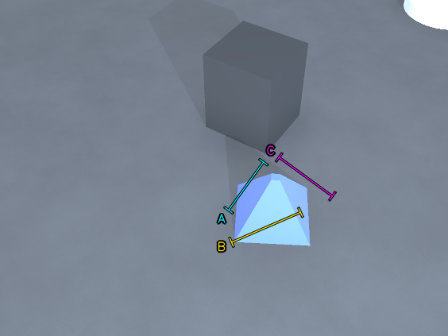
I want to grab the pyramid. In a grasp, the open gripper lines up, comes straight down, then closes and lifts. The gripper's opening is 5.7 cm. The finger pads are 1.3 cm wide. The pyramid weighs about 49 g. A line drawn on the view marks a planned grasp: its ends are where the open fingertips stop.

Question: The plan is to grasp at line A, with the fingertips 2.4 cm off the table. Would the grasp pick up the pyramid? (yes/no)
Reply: no
